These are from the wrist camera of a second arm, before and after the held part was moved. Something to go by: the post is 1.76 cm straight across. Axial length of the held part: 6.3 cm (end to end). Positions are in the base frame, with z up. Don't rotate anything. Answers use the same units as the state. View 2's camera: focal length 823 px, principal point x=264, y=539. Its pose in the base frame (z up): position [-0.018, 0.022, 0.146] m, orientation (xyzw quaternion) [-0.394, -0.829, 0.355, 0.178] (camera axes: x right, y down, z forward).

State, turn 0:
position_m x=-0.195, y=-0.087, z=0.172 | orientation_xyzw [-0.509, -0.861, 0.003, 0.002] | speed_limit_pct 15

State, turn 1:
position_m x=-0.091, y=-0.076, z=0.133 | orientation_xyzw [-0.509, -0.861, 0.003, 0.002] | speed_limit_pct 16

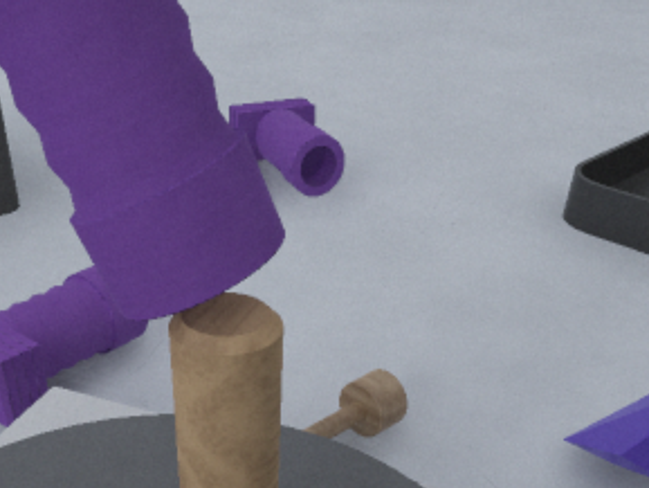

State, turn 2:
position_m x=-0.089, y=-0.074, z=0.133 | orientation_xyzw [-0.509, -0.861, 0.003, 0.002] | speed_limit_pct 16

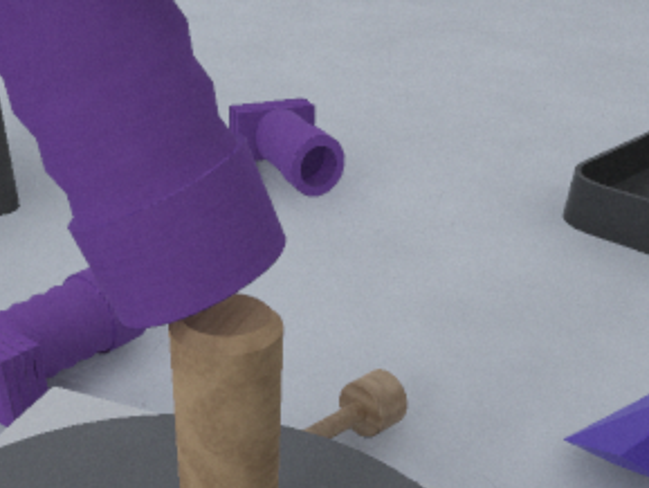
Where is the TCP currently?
x=-0.089, y=-0.074, z=0.133

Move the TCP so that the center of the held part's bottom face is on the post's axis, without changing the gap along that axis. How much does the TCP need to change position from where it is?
x=-0.002, y=0.002, z=0.000

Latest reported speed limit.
16%
